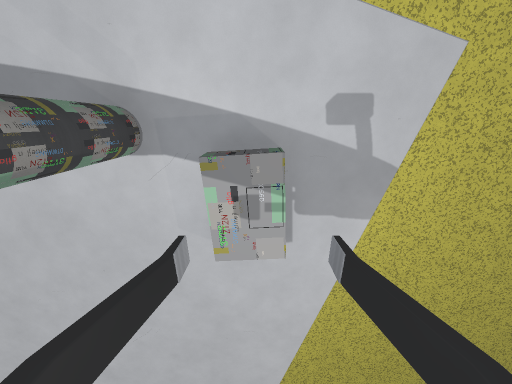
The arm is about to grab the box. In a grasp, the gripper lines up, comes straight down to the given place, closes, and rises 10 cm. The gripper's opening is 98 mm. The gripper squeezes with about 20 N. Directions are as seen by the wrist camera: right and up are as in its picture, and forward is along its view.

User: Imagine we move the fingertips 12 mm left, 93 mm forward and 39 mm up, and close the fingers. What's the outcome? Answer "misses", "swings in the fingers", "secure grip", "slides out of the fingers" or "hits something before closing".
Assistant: secure grip

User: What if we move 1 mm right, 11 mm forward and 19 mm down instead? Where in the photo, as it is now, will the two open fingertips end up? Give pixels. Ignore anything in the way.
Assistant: (194, 269) and (325, 270)

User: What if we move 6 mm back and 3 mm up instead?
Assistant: (184, 247) and (333, 247)

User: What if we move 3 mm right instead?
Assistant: (191, 248) and (333, 248)

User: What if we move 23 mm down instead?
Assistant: (188, 282) and (329, 282)

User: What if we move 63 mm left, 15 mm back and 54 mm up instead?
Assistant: (77, 168) and (235, 167)

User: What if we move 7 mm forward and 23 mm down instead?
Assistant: (191, 278) and (326, 278)

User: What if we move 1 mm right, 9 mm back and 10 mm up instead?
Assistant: (185, 236) and (337, 236)
